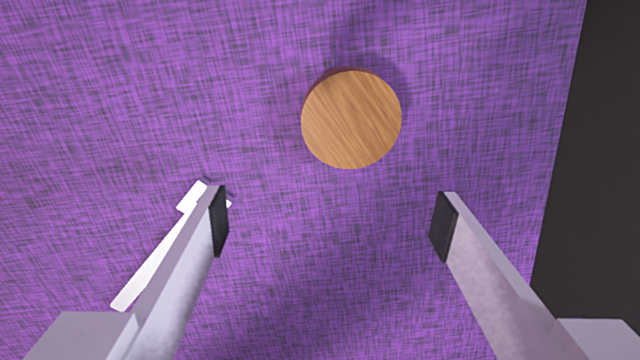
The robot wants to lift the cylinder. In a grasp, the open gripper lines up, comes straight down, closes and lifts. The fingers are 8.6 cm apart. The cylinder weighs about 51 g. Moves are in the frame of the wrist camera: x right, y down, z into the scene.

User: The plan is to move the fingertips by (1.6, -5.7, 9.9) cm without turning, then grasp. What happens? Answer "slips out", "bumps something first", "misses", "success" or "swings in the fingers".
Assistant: success

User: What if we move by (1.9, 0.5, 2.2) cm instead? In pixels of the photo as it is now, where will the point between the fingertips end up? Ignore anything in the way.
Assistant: (368, 216)

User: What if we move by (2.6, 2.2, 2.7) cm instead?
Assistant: (382, 250)

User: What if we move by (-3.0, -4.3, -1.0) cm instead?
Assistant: (253, 104)

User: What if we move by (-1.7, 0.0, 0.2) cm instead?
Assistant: (291, 210)
